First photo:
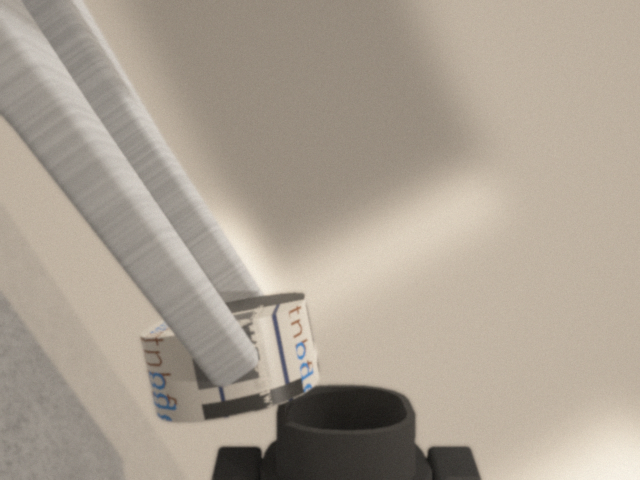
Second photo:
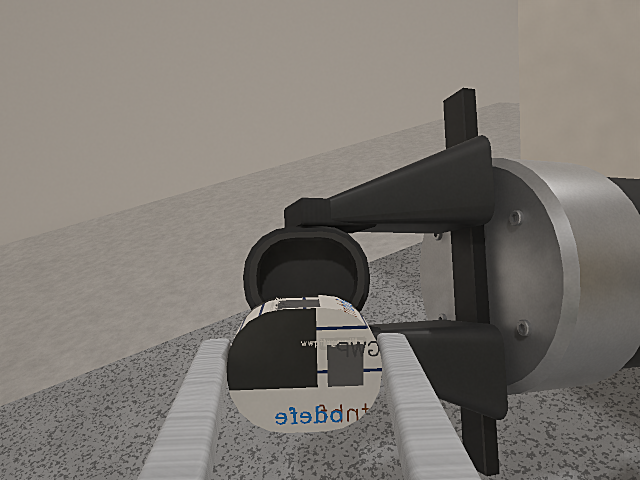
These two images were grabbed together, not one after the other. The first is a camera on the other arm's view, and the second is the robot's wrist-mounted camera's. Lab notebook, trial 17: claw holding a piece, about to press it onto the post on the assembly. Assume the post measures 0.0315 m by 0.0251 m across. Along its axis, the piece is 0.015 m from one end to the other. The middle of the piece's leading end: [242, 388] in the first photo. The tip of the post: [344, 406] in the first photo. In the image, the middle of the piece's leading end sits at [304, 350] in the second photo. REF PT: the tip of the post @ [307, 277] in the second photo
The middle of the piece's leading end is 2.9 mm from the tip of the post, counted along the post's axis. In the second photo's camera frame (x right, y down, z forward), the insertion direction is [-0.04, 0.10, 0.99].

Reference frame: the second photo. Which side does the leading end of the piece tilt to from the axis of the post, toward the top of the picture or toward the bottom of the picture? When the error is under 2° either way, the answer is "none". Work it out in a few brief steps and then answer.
Leading end at [304, 350]
10 mm back along its center line: [304, 364]
If it were straight, that would be at [304, 356]
The difference has a component of 8.0 px toward the bottom of the picture
At about 4.2 px/mm, that's 8.0 / 4.2 = 1.9 mm
Its rear end leans asin(1.9 / 10) = 11° that way, so its leading end points toward the top of the picture
So: Up
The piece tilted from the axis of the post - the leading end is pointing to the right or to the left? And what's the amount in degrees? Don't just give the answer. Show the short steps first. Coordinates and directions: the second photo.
Leading end at [304, 350]
10 mm back along its center line: [304, 364]
If it were straight, that would be at [304, 356]
The difference has a component of 0.2 px to the right
At about 4.12 px/mm, that's 0.2 / 4.12 = 0.0 mm
Its rear end leans asin(0.0 / 10) = 0° that way
So: 0°
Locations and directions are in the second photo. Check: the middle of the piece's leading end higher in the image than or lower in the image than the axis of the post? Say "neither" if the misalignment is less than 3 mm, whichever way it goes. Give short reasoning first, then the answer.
Leading end at [304, 350], post at [307, 277]
Gap along the axis ≈ 2.9 mm
Pushed straight on, it lands at [304, 349]
Its miss has a component of 71.9 px toward the bottom of the picture
Scale that way ≈ 3.72 px/mm
Offset = 71.9 / 3.72 = 19.3 mm
So: Lower
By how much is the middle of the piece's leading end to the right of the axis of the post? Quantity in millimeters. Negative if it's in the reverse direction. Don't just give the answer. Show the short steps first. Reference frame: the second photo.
Leading end at [304, 350], post at [307, 277]
Gap along the axis ≈ 2.9 mm
Pushed straight on, it lands at [304, 349]
Its miss has a component of 2.8 px to the left
Scale that way ≈ 3.68 px/mm
Offset = 2.8 / 3.68 = 0.8 mm
So: -0.8
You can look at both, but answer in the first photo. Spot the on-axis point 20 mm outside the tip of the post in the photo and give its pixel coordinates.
[345, 299]
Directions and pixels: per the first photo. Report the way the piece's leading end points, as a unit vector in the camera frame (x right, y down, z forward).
[0.19, 0.98, 0.04]
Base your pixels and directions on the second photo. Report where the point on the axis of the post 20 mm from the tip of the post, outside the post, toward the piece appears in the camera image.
[308, 275]
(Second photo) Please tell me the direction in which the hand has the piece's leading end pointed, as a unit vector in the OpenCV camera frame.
[-0.04, -0.09, 0.99]
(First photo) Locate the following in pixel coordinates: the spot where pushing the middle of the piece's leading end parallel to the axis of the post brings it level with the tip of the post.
[242, 404]
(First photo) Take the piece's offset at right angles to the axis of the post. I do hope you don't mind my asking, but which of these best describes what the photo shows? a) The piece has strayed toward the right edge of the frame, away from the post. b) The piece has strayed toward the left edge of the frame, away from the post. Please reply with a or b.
b
